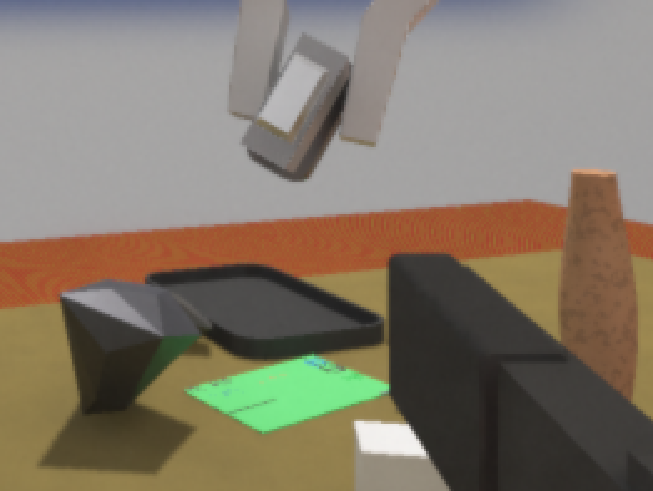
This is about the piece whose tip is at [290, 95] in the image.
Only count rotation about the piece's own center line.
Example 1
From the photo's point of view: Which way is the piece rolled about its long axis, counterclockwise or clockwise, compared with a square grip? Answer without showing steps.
clockwise
